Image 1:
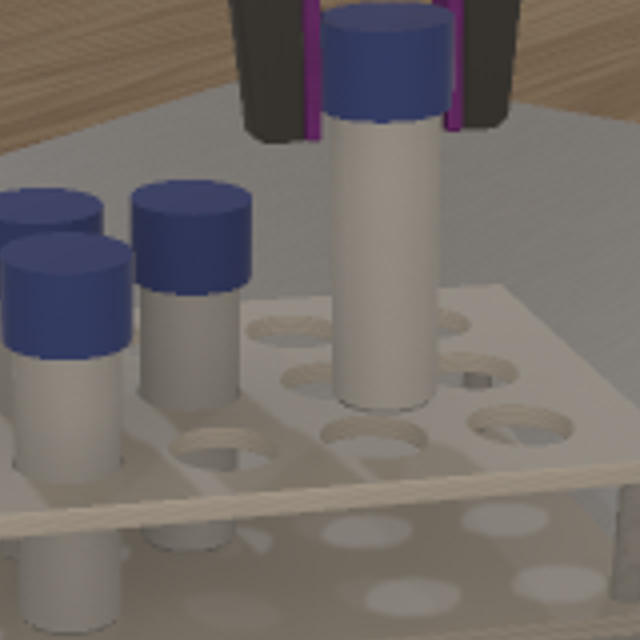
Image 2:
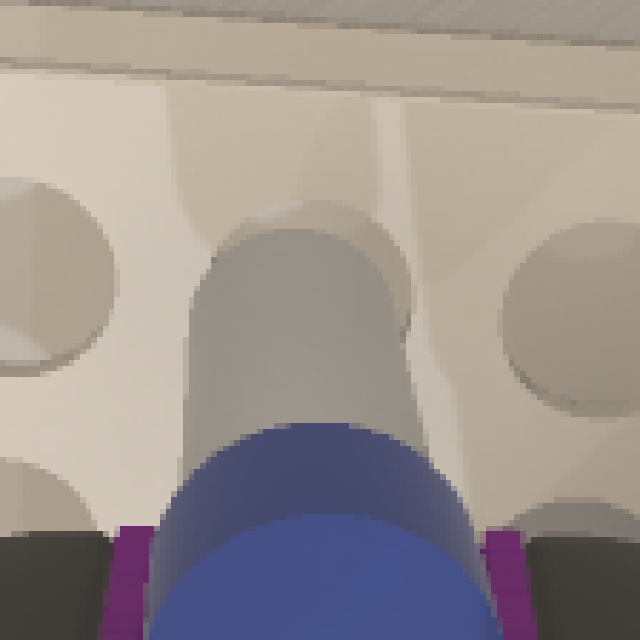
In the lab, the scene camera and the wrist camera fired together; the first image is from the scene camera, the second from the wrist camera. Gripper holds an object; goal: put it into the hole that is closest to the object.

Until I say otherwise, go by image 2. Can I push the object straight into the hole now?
No. Tilt the object's tail end 3 deg left, pivoting on its leading end. Shift the object 1.2 mm right. Then slide it straight in.
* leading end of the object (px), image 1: [384, 395]
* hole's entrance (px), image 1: [374, 436]
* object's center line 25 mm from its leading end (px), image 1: [385, 227]
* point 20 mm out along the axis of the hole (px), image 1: [380, 303]
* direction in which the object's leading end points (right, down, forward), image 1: [0.04, 0.92, 0.39]
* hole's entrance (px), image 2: [309, 300]
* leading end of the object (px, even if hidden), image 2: [292, 323]
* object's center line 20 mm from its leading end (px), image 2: [301, 426]
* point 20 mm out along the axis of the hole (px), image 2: [306, 395]
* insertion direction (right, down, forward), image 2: [0.00, -0.26, 0.97]
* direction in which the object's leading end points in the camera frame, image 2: [-0.05, -0.26, 0.97]
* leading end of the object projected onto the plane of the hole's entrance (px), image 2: [293, 296]
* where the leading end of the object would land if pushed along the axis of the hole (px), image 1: [382, 436]
